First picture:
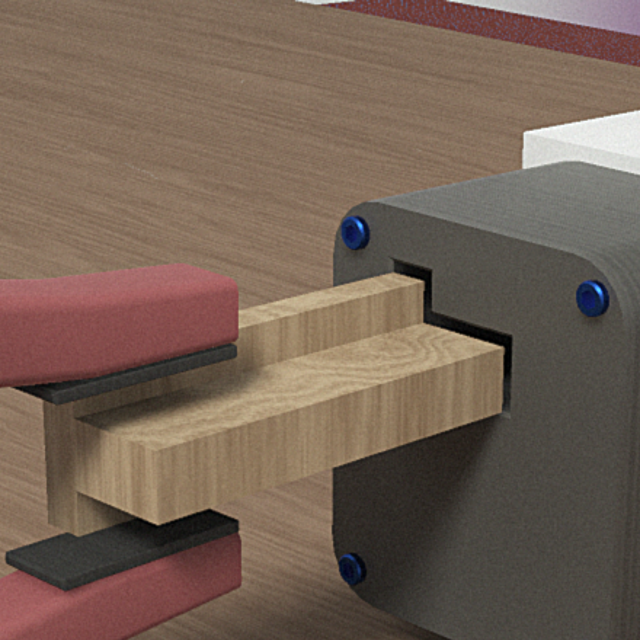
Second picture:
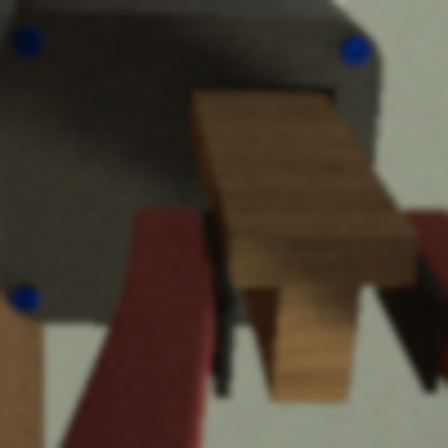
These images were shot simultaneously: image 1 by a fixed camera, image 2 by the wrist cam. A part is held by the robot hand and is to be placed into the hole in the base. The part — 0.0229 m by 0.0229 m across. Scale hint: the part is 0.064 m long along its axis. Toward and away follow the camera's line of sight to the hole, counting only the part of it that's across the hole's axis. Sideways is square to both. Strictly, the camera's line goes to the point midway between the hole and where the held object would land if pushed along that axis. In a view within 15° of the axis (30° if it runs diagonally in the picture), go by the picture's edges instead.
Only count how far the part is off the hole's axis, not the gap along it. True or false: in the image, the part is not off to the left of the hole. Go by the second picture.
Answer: False
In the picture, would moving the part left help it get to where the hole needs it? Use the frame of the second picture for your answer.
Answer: No
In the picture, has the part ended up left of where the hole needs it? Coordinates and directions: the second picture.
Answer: Yes
